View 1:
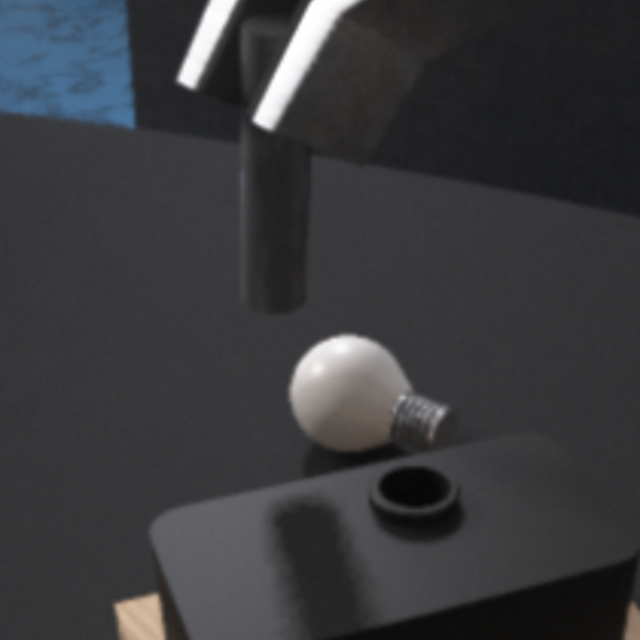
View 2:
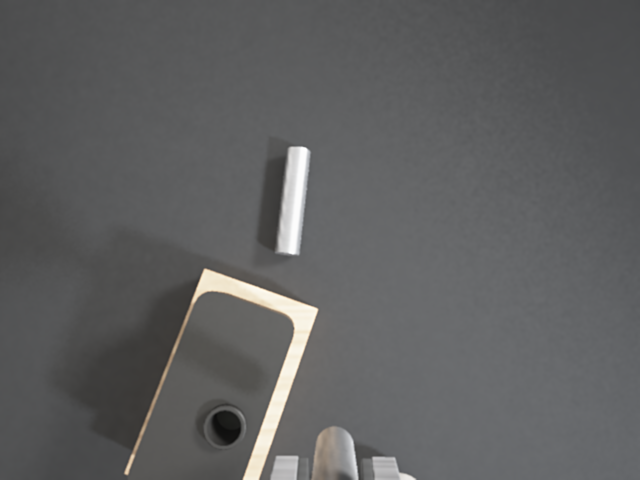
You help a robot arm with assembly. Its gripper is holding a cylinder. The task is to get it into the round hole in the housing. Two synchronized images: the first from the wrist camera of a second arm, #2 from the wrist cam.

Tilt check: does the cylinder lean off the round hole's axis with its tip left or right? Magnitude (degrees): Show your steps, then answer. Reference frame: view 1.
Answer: Tip at (273, 297)
50 mm back along its center line: (279, 35)
If it were straight, that would be at (264, 28)
The difference has a component of 16.4 px right
At about 6.18 px/mm, that's 16.4 / 6.18 = 2.7 mm
Its back end leans asin(2.7 / 50) = 3° that way, so its tip points left
So: 3° left
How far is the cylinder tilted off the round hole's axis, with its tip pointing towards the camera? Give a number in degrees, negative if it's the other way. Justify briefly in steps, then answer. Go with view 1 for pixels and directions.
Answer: If it were straight, the cylinder would be seen about 63° from end-on
It's seen about 58° from end-on
Its back end leans 63 - 58 = 5° towards the camera, so its tip points away from the camera
So: -5
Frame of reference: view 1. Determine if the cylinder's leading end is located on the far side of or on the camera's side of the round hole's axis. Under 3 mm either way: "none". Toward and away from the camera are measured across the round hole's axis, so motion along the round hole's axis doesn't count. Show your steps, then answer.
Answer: View 1: tip at (273, 297), round hole at (414, 486)
View 2: tip at (334, 446), round hole at (224, 428)
Let g be the gap along the axis, d the offset away from view 1's camera, and s the offset to the right in view 1
s ≈ -24.2 mm
In view 1 it looks 33.5 mm out along the axis: 0.81 g + 0.58 d + 0.04 s = 33.5
In view 2 it looks 33.2 mm across the axis (right is positive): 0.99 d - 0.17 s = 33.2
Solving: g = 21.5 mm, d = 29.4 mm
So: far side
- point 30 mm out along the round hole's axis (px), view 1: (418, 332)
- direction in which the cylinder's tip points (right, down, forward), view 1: [-0.06, 0.75, 0.66]
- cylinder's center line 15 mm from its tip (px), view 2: (334, 464)
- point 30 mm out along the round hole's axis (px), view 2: (206, 459)
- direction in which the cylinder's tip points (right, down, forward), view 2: [0.04, 0.13, 0.99]
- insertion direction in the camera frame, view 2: [-0.05, 0.12, 0.99]
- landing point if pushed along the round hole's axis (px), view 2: (329, 425)
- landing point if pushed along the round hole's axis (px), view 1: (278, 397)
